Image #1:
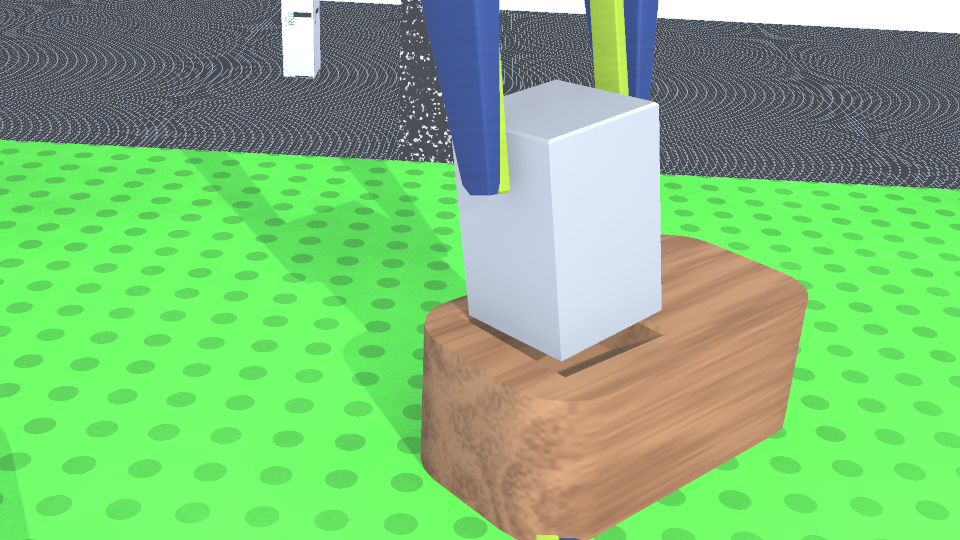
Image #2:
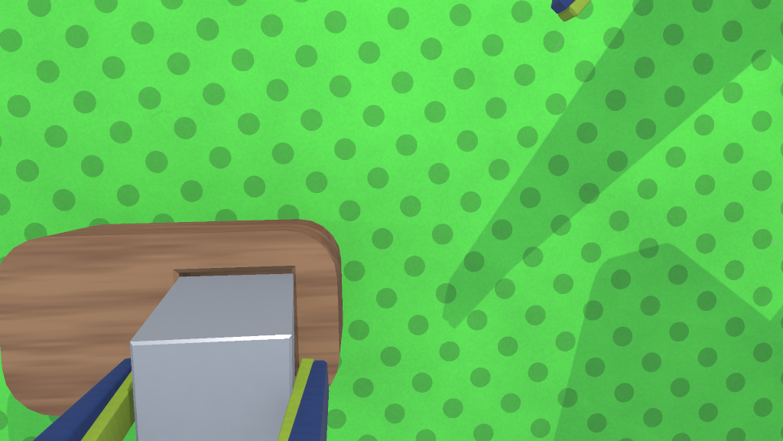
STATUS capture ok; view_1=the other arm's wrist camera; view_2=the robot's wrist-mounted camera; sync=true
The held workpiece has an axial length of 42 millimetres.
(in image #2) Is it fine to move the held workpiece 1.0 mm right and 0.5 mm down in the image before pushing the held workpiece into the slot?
Not yet. That move goes the wrong way. Tilt the held workpiece's back end 6° left and 4° up in the image, pivoting on its tip. Shift the held workpiece 1.0 mm left and 0.5 mm down in the image. Then push it straight in.

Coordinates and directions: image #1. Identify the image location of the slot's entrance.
(565, 323)

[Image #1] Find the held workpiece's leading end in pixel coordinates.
(564, 314)

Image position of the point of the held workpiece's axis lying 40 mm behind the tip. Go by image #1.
(553, 117)

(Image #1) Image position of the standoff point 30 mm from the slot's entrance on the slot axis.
(578, 179)

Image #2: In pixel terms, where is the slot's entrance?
(237, 326)

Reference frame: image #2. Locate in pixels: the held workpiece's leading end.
(239, 327)

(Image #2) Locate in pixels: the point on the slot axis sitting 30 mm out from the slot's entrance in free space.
(204, 369)

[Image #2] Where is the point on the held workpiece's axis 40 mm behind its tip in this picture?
(216, 406)

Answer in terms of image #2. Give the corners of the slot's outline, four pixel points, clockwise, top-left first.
(177, 273), (291, 269), (295, 378), (183, 382)

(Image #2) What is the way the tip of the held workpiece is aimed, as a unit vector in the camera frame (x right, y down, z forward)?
[-0.16, -0.17, 0.97]

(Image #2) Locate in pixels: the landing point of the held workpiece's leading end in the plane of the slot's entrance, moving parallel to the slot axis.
(241, 324)

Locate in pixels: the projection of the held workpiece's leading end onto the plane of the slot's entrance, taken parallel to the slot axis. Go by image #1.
(563, 325)

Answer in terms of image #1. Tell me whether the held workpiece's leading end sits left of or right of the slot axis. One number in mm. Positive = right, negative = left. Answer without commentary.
-0.3
